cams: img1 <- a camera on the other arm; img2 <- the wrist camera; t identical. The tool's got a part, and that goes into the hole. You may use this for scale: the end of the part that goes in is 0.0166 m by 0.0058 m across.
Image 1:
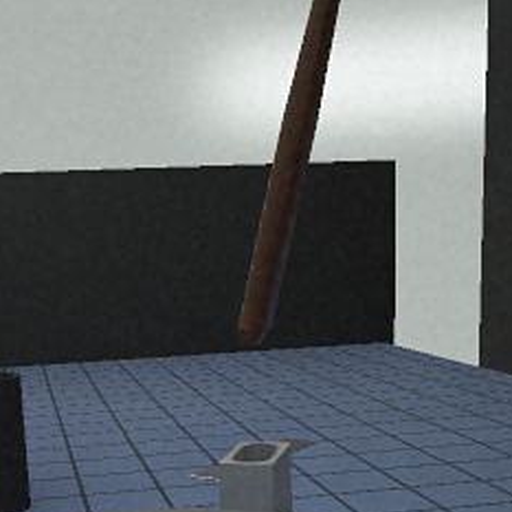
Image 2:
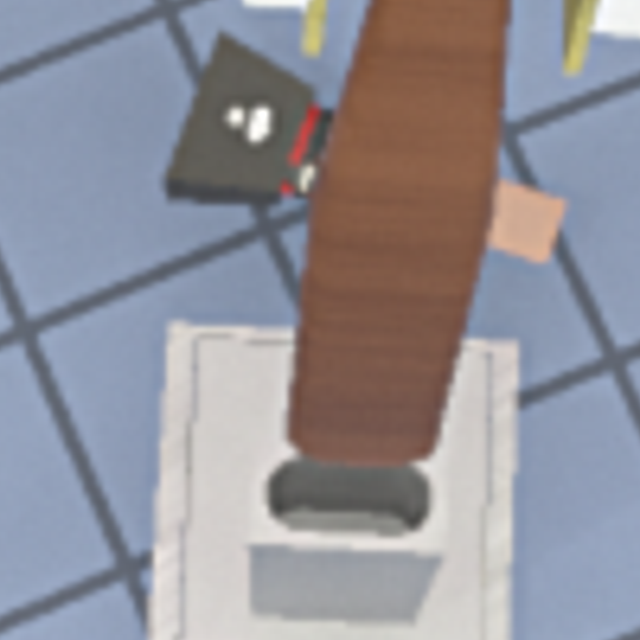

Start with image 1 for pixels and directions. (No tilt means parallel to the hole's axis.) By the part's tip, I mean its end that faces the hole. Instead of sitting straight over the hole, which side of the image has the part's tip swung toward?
Left
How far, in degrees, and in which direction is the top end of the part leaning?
14° to the right
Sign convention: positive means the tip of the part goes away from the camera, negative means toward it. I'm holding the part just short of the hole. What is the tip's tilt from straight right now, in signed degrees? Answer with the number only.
5
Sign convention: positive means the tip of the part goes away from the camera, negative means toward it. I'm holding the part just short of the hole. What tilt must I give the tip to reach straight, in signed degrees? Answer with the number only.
-5
